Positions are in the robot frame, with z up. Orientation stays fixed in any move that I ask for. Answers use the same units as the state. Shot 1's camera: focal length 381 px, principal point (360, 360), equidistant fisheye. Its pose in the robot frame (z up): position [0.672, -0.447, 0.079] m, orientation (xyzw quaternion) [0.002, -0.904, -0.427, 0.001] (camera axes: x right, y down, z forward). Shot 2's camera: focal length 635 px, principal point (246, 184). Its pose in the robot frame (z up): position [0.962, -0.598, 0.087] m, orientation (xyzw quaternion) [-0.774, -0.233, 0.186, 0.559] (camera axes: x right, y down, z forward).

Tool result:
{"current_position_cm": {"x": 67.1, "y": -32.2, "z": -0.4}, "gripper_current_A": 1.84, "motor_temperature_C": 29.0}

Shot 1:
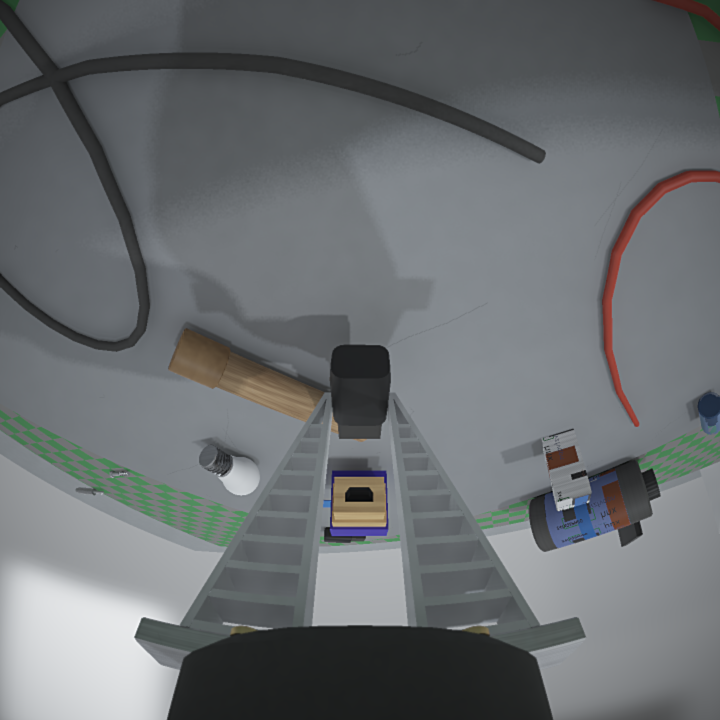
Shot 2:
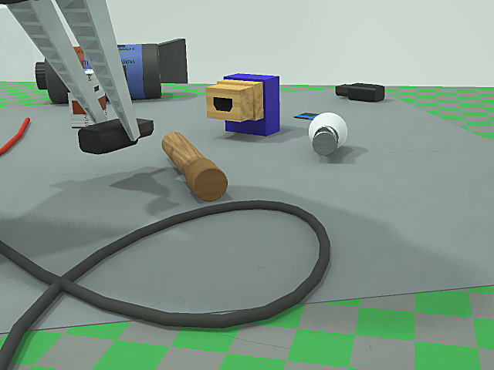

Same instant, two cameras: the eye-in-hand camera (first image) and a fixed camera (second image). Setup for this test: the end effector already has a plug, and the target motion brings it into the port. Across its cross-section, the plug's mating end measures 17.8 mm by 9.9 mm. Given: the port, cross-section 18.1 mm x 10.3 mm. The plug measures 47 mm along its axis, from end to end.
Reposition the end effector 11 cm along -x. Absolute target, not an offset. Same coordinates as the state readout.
{"x": 56.1, "y": -32.2, "z": -0.4}

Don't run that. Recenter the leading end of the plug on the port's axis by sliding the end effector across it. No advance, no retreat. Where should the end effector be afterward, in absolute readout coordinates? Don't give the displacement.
{"x": 67.1, "y": -32.2, "z": -0.4}
